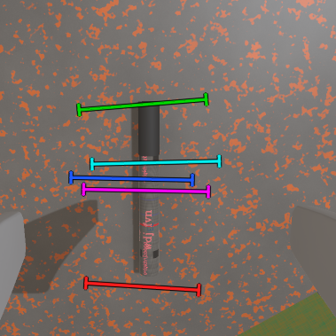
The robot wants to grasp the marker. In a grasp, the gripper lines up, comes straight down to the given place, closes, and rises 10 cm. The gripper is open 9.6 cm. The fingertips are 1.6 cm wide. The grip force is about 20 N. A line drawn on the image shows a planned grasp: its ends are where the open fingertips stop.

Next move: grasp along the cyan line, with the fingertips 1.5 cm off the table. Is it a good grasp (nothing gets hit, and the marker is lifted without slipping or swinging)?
No.
